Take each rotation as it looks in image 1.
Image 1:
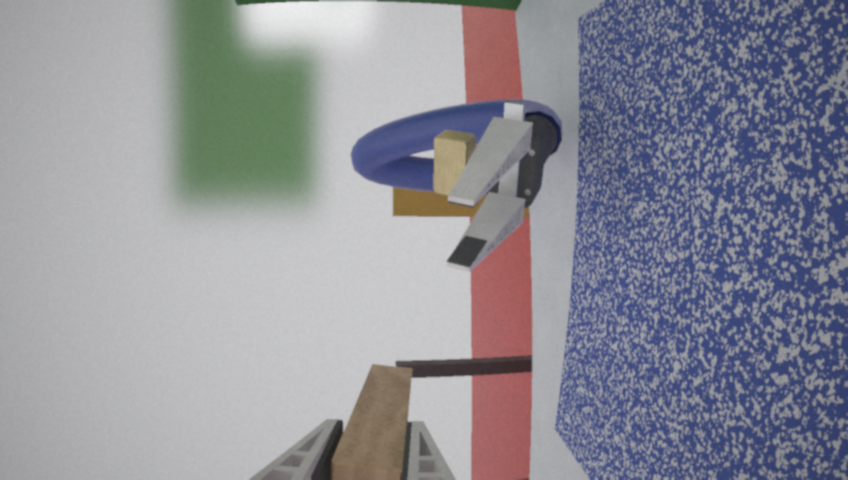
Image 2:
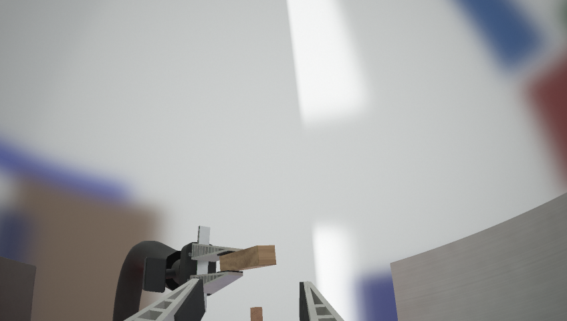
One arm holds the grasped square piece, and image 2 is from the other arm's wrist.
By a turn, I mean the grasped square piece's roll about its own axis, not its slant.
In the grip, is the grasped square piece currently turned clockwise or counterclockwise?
Clockwise
